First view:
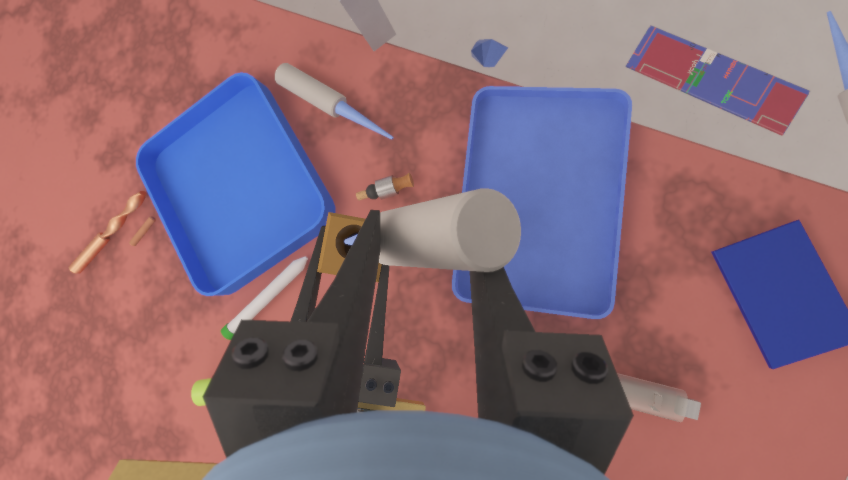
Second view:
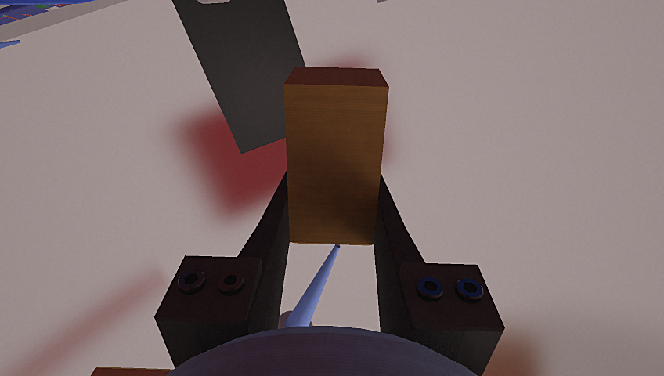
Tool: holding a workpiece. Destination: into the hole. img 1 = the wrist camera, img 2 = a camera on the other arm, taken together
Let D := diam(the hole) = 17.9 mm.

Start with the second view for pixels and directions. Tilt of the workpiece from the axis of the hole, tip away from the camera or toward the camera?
toward
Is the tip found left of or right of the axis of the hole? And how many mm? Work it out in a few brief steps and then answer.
Tip at [337, 245], hole at [332, 221]
Gap along the axis ≈ 11.9 mm
Pushed straight in, it lands at [338, 222]
Its miss has a component of 6.0 px right
Scale that way ≈ 2.45 px/mm
Offset = 6.0 / 2.45 = 2.4 mm
Answer: right, 2.4 mm
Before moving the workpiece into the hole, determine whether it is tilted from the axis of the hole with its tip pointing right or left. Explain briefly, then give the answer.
Tip at [337, 245]
50 mm back along its center line: [299, 319]
If it were straight, that would be at [334, 328]
The difference has a component of 35.0 px left
At about 2.04 px/mm, that's 35.0 / 2.04 = 17.2 mm
Its back end leans asin(17.2 / 50) = 20° that way, so its tip points right
Answer: right
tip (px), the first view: [346, 241]
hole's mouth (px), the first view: [353, 242]
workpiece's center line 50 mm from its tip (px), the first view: [384, 238]
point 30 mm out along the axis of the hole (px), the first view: [349, 239]
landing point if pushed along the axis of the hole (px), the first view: [348, 242]
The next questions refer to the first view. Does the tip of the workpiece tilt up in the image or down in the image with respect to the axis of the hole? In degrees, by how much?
up, 1 deg
